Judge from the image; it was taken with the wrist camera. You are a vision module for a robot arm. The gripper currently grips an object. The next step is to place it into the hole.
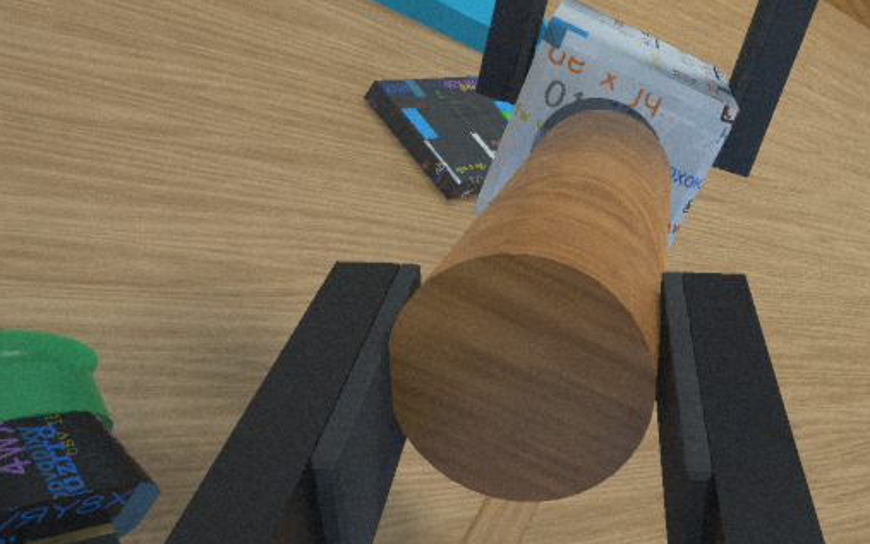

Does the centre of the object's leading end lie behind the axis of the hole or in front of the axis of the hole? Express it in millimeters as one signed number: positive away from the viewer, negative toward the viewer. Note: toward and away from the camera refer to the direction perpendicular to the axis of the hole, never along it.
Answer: -2.1
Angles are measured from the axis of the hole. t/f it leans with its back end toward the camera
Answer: true
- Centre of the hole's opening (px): (596, 166)
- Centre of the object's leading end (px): (600, 181)
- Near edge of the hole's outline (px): (606, 98)
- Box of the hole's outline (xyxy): [529, 97, 664, 230]
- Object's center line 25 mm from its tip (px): (587, 215)
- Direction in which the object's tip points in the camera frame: [0.09, -0.38, 0.92]
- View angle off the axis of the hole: 16 deg
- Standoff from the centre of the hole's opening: 16.6 mm
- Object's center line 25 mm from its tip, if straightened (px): (594, 227)
